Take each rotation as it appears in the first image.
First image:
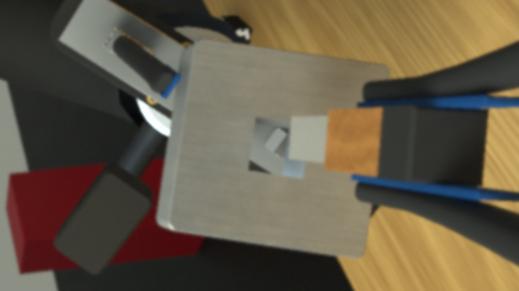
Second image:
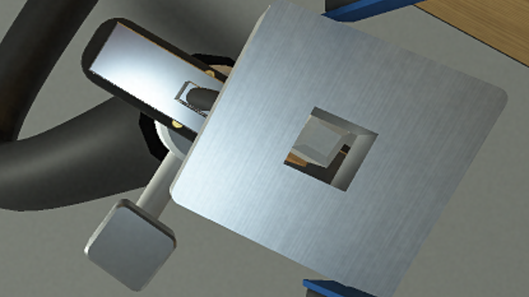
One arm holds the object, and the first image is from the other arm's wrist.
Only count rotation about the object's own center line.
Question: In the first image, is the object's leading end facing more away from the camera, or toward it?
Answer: toward

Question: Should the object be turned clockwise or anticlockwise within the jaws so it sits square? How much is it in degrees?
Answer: 23.7° clockwise
